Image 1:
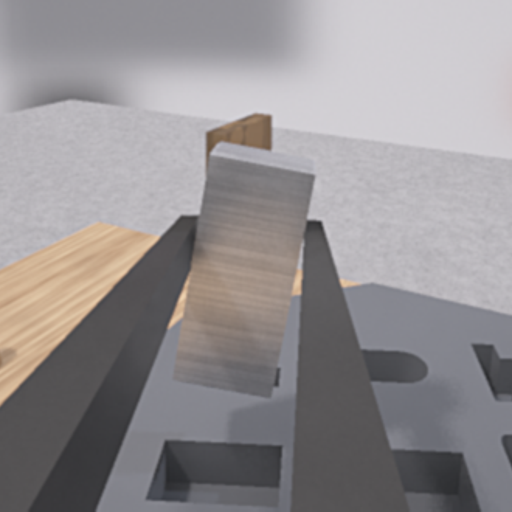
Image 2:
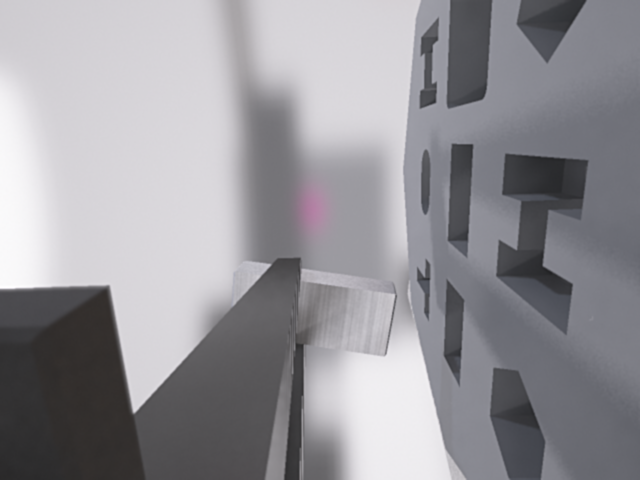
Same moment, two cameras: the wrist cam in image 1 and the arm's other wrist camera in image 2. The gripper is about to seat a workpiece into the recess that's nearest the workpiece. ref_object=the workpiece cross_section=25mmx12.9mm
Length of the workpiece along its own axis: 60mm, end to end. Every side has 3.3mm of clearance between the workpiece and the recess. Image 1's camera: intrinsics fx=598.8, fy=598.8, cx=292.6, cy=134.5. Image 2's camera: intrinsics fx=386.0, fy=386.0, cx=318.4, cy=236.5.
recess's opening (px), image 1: (218, 471)
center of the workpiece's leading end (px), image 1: (224, 376)
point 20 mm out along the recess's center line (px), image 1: (217, 403)
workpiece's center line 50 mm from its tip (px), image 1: (258, 193)
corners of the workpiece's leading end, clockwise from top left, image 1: (185, 356), (270, 372), (267, 398), (175, 380)
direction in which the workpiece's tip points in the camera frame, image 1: [-0.18, 0.97, 0.18]
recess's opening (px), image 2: (452, 330)
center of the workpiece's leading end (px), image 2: (390, 318)
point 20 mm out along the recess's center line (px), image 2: (395, 331)
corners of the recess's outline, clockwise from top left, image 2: (446, 278), (464, 299), (459, 387), (443, 355)
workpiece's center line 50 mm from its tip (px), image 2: (261, 299)
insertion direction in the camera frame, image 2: [1.00, -0.03, -0.04]
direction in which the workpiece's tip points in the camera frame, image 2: [0.99, 0.13, -0.07]
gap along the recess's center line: 20.3 mm
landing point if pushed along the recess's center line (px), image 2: (445, 317)
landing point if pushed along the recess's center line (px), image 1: (224, 442)
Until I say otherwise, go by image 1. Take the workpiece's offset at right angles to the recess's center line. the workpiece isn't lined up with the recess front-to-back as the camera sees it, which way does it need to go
forward, toward the camera
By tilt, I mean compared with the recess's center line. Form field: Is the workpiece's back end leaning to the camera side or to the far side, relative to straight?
The back end leans 2° to the far side.
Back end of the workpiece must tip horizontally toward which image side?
Left
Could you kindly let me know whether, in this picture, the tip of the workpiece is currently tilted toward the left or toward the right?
The tip is tilted toward the left.
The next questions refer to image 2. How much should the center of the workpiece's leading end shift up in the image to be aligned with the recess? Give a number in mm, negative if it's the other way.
-4.7
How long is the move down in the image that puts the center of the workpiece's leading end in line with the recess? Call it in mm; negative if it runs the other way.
4.7
